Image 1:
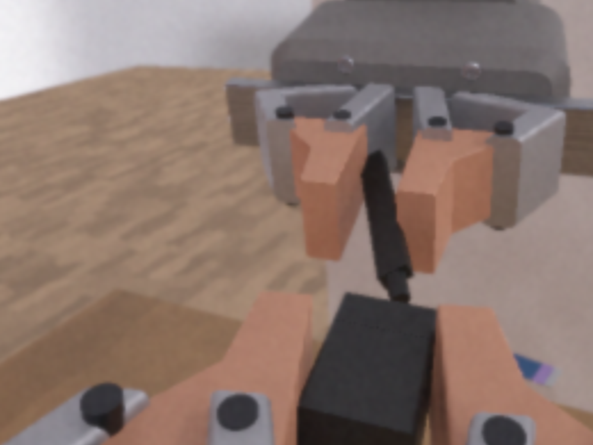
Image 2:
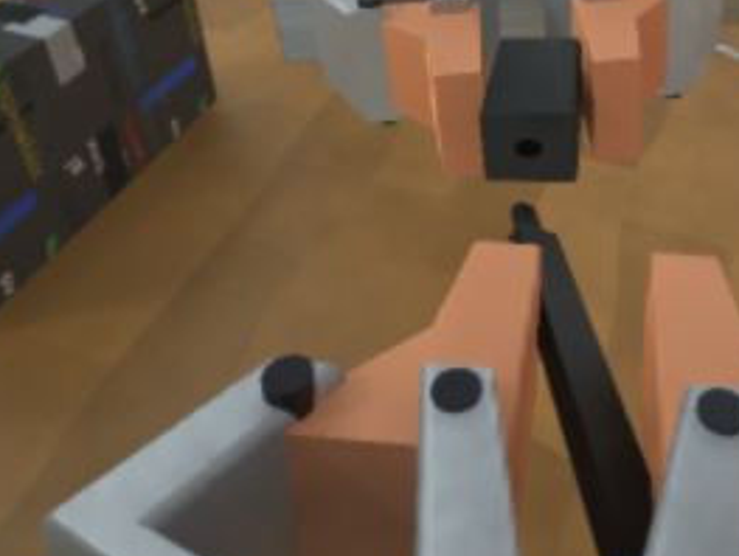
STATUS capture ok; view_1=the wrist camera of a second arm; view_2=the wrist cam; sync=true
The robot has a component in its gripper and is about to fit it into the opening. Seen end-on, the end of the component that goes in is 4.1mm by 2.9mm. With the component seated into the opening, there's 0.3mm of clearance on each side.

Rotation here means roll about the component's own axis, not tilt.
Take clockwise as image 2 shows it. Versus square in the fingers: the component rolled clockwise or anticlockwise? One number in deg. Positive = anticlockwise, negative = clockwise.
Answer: -27
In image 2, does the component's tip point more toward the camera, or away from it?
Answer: Away
